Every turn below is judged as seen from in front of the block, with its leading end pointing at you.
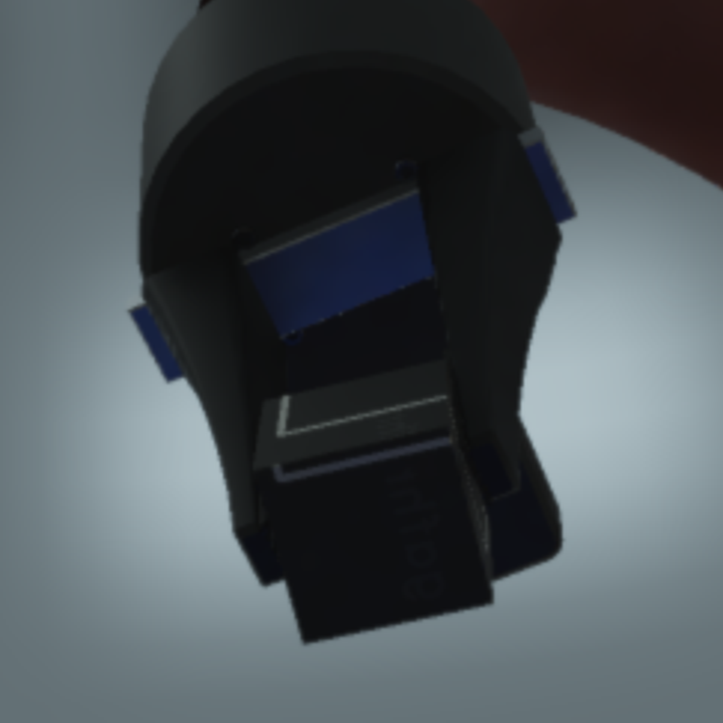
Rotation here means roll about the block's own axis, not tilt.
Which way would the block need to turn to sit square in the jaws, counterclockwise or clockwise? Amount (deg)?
counterclockwise, 9.0°
